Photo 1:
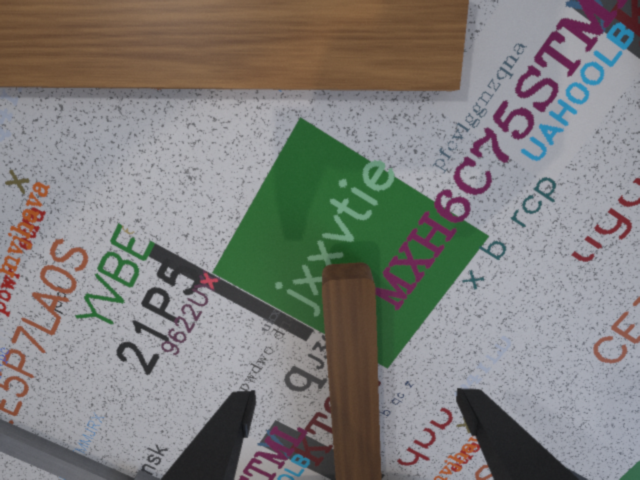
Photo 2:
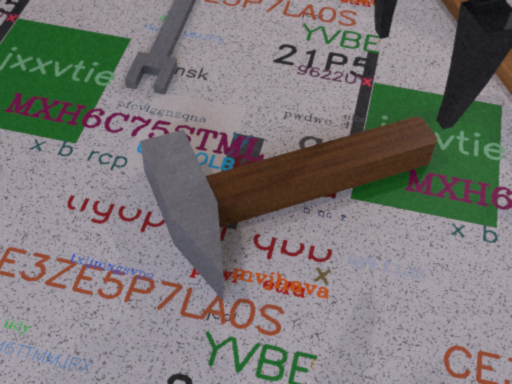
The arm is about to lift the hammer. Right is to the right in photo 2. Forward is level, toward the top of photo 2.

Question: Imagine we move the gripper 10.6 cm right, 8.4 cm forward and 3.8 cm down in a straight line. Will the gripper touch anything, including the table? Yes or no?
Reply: No
